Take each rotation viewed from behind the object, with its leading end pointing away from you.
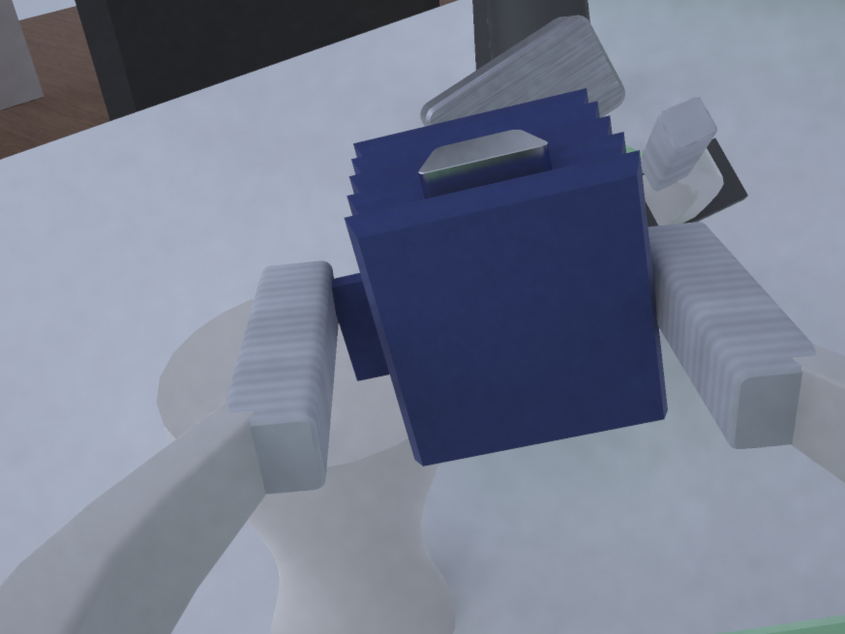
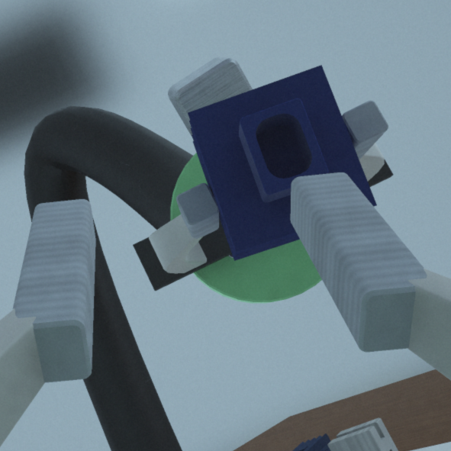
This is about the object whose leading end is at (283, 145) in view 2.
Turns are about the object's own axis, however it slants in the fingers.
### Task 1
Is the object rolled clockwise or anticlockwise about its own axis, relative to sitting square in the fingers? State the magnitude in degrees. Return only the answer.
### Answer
Anticlockwise, 8°

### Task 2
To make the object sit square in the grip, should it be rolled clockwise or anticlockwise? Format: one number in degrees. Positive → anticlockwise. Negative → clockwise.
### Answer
-8
